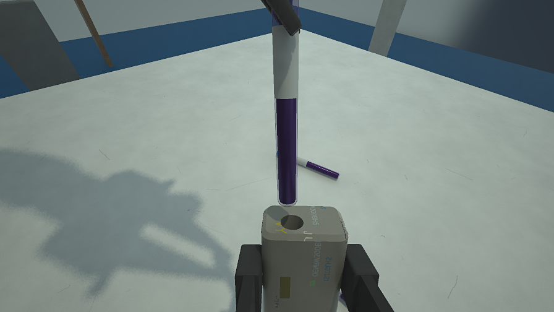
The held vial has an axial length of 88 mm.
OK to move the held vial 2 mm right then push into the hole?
Yes. It's already straight, so go ahead.
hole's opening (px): (291, 222)
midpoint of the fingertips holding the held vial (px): (296, 34)
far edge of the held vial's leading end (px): (287, 196)
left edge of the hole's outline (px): (280, 221)
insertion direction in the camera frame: [0.00, 0.93, 0.38]
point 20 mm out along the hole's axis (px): (293, 182)
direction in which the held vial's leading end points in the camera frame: [0.03, 0.93, 0.38]
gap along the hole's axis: 10 mm
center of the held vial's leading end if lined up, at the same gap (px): (292, 202)
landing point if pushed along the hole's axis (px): (286, 221)
